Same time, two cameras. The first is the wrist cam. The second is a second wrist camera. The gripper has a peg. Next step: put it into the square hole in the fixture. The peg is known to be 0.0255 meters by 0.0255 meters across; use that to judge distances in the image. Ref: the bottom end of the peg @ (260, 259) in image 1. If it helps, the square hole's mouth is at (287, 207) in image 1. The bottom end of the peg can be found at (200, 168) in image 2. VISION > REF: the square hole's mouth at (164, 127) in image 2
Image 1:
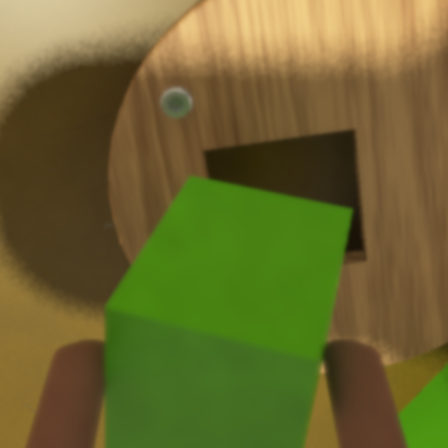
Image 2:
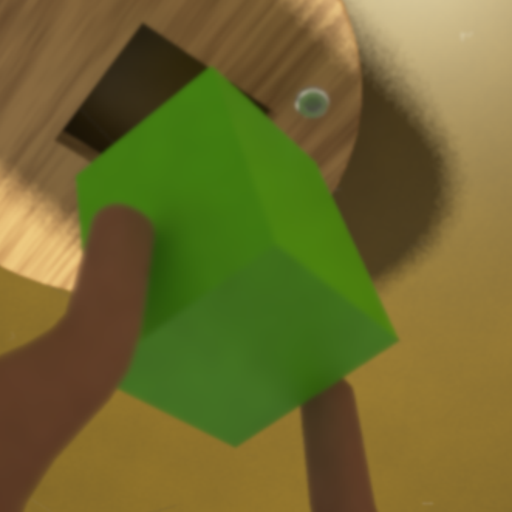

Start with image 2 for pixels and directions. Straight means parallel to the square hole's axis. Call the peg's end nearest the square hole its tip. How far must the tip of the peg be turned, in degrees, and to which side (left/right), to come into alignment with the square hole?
15 degrees, right
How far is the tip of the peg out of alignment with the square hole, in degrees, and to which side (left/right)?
15 degrees, left
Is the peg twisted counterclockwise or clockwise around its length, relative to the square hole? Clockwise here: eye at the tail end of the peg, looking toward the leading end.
Clockwise
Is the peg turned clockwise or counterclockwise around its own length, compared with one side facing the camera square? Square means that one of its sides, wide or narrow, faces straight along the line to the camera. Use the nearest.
Counterclockwise
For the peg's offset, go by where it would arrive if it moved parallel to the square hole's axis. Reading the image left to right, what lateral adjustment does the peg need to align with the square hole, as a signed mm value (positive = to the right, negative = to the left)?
-6.3 mm
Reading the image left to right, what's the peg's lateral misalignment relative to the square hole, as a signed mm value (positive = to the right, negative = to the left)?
+6.3 mm
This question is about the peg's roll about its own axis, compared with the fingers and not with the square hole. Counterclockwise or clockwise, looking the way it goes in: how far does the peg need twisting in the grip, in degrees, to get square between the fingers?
counterclockwise, 4 degrees
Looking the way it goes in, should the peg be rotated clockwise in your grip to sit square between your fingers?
No
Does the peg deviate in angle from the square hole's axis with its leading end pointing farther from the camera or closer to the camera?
Closer
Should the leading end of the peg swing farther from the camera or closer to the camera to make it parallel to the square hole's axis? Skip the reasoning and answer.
Farther
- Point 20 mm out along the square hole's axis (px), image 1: (298, 270)
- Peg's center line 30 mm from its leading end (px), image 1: (208, 393)
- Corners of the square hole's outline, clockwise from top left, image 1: (201, 150), (355, 128), (367, 261), (225, 279)
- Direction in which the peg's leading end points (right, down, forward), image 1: [0.27, -0.44, 0.85]
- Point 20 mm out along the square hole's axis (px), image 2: (150, 199)
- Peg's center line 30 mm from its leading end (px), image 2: (246, 334)
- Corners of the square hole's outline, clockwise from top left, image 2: (142, 21), (278, 114), (184, 219), (54, 140)
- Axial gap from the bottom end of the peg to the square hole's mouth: 10.7 mm
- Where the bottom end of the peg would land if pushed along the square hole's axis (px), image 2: (203, 132)
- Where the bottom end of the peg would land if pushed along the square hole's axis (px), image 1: (257, 227)
